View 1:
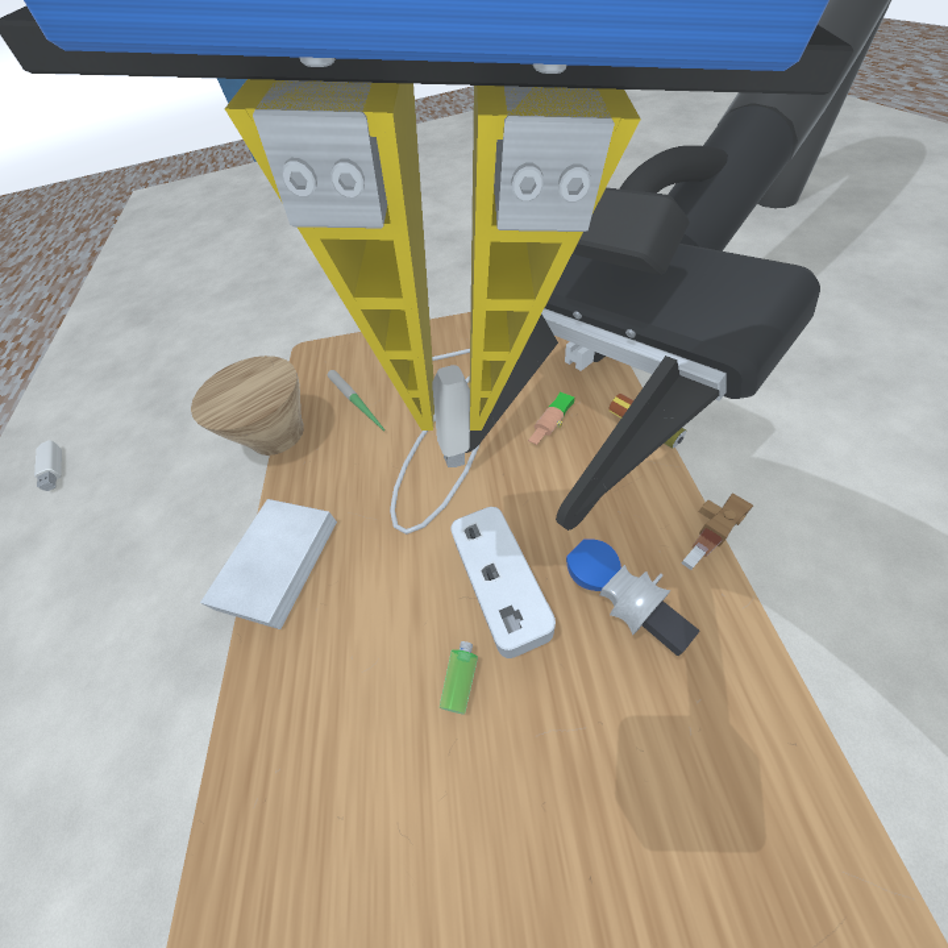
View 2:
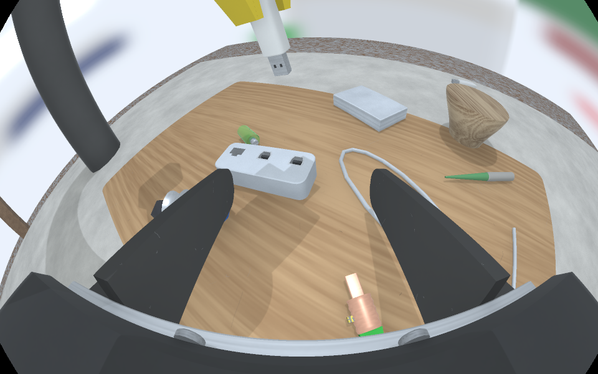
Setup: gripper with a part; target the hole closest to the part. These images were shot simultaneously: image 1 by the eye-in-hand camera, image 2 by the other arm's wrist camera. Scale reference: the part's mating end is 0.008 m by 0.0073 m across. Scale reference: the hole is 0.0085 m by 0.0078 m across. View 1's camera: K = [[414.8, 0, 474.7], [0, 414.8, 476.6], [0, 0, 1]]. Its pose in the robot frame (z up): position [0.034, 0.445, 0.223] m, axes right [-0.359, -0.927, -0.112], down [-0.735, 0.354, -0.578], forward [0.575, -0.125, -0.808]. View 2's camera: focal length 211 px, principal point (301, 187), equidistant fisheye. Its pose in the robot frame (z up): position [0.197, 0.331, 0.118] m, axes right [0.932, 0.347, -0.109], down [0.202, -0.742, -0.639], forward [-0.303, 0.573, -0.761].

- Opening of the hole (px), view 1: (472, 532)
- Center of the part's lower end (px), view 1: (453, 460)
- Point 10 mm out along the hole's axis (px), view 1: (470, 523)
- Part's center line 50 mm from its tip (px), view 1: (450, 376)
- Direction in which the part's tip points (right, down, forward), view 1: [-0.02, 0.52, 0.85]
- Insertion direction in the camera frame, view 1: [0.11, 0.58, 0.81]
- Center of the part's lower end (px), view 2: (284, 72)
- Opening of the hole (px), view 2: (296, 160)
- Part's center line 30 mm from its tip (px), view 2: (265, 20)
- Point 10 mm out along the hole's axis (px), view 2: (295, 149)
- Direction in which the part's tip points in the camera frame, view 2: [0.25, 0.58, 0.78]
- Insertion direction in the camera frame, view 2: [0.11, 0.64, 0.76]
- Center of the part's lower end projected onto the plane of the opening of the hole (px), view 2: (298, 160)
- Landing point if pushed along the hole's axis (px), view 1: (471, 530)

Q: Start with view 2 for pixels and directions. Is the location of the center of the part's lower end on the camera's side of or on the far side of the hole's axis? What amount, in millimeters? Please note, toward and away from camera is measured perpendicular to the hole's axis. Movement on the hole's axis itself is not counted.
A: Camera's side, 0.7 mm

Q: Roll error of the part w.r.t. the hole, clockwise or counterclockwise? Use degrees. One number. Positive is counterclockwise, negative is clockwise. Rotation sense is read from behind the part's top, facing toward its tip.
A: 0.0

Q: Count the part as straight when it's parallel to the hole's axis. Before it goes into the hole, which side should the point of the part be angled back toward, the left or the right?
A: It should be angled back toward the left.

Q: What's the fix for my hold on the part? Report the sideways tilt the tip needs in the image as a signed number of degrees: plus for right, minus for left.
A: -8.5°

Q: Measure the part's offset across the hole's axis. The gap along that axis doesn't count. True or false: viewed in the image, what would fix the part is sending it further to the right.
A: False

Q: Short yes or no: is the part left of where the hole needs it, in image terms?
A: No
